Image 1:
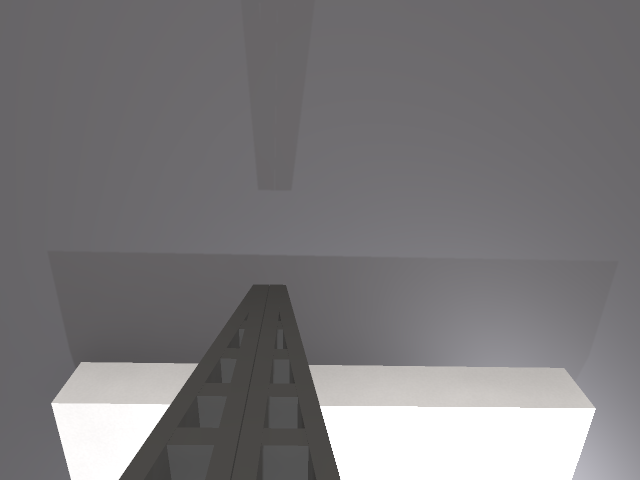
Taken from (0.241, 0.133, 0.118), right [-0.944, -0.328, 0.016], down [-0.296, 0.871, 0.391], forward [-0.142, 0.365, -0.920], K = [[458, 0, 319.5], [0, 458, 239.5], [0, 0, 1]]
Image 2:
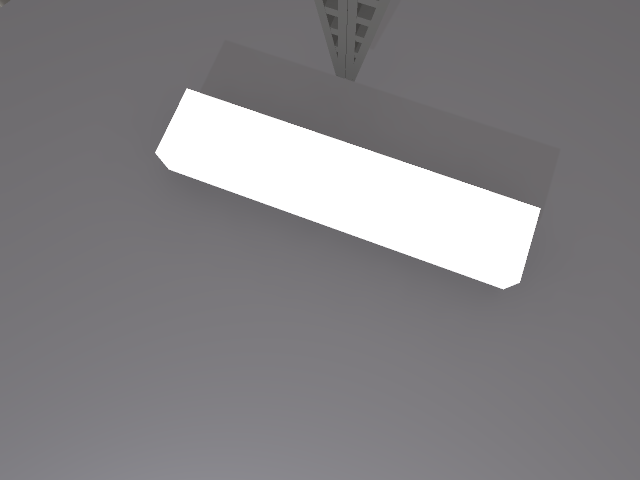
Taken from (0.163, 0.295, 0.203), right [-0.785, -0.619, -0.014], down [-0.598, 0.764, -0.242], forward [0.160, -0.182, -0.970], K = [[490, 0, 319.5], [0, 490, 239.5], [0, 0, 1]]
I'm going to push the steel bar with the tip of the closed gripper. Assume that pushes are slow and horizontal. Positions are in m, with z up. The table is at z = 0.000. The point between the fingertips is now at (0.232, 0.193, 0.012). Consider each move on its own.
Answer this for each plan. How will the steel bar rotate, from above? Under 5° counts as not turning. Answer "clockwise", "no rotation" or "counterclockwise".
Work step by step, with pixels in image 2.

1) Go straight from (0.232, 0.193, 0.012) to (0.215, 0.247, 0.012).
Center of mass: (343, 187)
Path: (346, 74) to (300, 187)
Looking along the push, its line passes 0.016 m right of the center of mass.
Pushing on the right turns it counterclockwise.
Answer: counterclockwise

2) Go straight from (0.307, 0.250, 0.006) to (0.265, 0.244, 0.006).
Center of mass: (343, 187)
Path: (140, 81) to (218, 122)
The line of the push goes through the center of mass.
That leaves almost no lever to turn it.
Answer: no rotation
